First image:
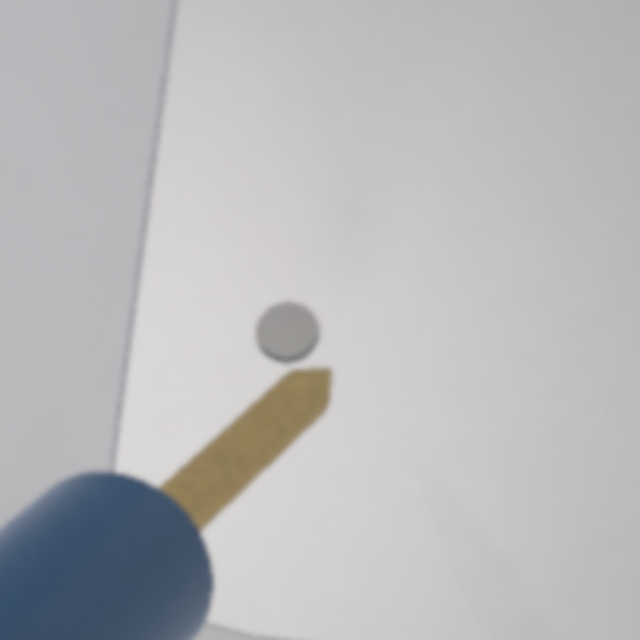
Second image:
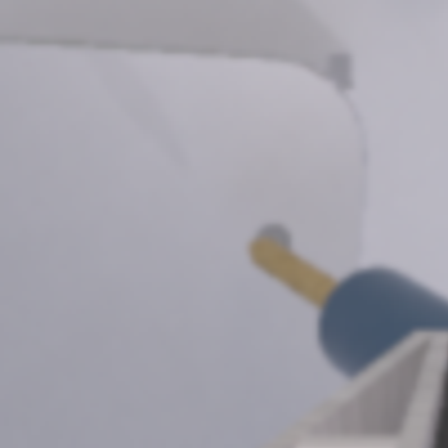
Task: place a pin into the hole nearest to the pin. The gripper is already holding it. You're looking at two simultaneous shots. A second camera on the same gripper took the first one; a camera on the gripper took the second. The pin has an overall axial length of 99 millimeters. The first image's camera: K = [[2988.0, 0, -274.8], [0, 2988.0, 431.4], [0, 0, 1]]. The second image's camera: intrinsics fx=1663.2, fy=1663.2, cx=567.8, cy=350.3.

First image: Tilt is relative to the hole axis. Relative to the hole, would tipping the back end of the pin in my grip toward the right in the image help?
Yes

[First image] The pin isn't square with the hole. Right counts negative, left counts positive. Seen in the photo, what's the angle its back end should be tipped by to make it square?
-20.9°

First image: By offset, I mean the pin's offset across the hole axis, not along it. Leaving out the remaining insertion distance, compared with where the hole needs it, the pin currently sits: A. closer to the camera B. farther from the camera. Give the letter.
B

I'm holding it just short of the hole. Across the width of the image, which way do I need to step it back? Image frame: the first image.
To the left.

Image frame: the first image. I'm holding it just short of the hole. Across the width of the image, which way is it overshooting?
To the right.
